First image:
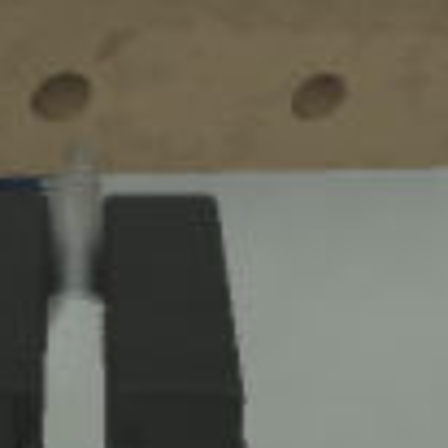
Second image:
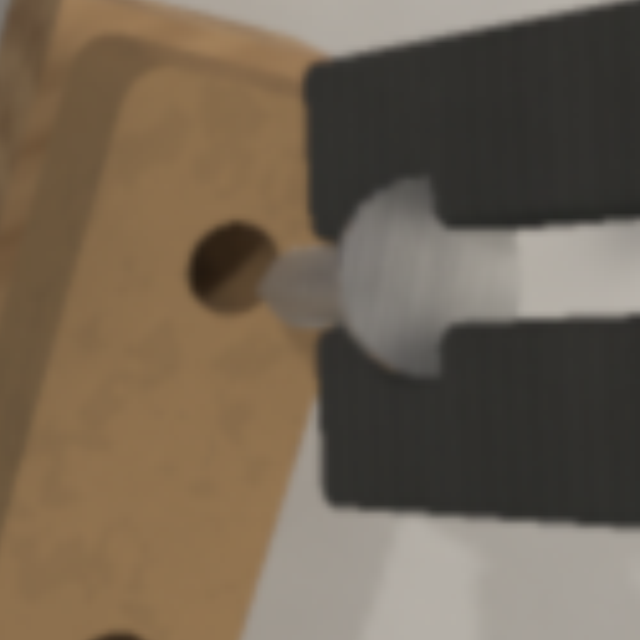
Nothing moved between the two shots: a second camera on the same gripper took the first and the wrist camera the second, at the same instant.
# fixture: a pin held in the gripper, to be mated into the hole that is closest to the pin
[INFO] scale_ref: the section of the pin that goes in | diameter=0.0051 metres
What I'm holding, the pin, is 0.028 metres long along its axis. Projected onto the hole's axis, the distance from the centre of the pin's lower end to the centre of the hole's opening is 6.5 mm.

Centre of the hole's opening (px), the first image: (61, 97)
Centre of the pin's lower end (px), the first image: (77, 139)
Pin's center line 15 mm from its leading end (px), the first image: (76, 240)
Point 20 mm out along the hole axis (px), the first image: (119, 224)
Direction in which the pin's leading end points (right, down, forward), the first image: [0.01, -0.71, 0.71]
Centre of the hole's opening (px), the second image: (233, 268)
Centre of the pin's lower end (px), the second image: (261, 290)
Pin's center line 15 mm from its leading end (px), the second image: (345, 284)
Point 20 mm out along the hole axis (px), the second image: (335, 353)
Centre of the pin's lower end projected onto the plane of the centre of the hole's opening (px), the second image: (230, 265)
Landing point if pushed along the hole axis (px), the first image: (59, 99)
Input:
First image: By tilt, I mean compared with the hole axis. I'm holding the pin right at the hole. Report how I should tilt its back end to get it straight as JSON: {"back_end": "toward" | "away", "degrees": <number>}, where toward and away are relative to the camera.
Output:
{"back_end": "away", "degrees": 6}
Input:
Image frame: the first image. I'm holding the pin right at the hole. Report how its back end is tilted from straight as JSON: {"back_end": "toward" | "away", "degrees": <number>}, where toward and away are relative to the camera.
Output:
{"back_end": "toward", "degrees": 6}
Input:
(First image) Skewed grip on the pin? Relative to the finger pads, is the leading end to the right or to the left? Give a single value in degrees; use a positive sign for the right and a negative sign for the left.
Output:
0
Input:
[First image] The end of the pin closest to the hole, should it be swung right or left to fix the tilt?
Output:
It should be swung left.
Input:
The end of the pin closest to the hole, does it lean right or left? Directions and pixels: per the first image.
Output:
It leans right.
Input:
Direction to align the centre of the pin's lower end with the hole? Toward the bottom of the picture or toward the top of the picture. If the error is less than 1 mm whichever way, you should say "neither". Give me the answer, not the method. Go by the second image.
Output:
neither
